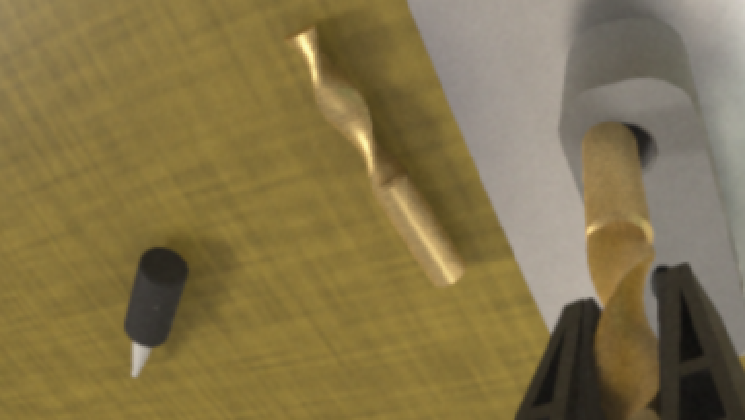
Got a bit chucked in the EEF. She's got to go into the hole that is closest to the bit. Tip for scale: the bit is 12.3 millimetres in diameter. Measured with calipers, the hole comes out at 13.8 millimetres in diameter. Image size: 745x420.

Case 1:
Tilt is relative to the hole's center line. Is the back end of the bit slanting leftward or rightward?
It slants rightward.
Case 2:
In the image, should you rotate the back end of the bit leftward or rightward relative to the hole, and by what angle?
Leftward, 3°
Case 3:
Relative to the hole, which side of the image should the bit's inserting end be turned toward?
Right
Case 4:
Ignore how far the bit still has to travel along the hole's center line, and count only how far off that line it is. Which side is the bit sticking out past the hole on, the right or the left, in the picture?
left
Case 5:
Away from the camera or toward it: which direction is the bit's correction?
Away from the camera.
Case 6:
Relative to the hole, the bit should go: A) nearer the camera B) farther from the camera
B
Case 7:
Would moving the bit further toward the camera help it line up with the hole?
No
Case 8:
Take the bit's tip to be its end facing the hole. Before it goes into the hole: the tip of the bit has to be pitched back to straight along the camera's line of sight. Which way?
Toward the lens
